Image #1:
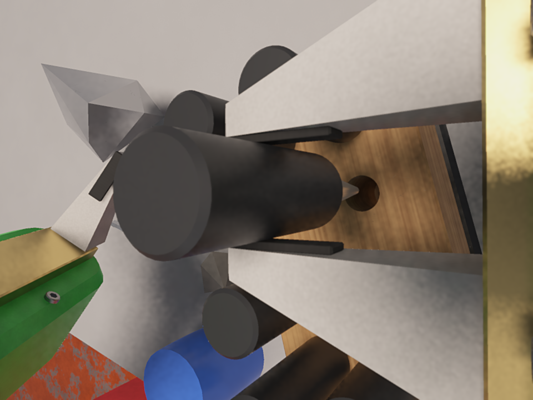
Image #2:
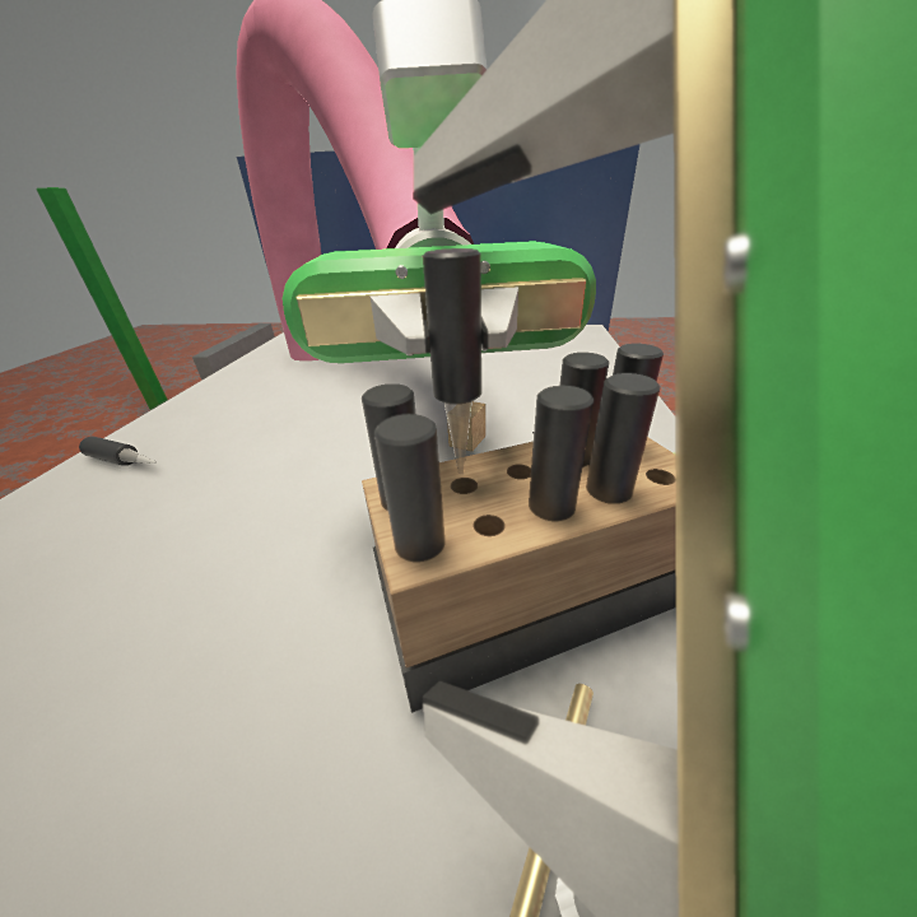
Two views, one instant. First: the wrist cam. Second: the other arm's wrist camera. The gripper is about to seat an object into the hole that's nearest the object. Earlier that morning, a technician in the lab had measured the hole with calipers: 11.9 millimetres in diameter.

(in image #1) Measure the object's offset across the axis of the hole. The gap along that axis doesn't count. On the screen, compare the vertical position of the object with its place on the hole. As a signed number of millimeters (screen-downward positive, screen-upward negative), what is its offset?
-1.0 mm
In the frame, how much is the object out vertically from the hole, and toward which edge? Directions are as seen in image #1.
1.0 mm, toward the top edge
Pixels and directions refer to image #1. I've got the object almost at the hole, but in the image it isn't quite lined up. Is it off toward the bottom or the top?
top
